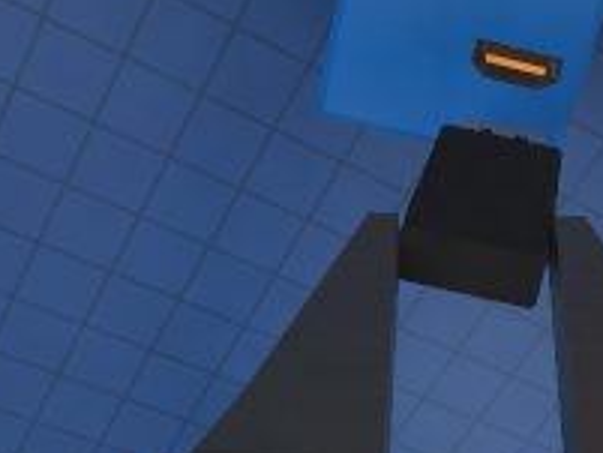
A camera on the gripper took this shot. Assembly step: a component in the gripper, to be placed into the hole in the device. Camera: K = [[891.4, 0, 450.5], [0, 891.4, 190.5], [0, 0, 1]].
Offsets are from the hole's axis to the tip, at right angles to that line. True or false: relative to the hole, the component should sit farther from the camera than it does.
False

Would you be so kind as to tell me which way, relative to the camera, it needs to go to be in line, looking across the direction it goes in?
Toward the camera

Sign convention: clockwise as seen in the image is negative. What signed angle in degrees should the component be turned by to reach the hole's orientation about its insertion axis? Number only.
-5

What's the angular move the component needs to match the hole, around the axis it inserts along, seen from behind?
5 degrees clockwise

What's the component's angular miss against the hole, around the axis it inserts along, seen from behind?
5 degrees counterclockwise

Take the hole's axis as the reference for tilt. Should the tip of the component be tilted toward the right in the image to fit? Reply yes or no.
no

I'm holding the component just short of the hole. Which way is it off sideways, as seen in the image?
Left.

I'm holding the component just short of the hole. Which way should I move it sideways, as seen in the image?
Right.
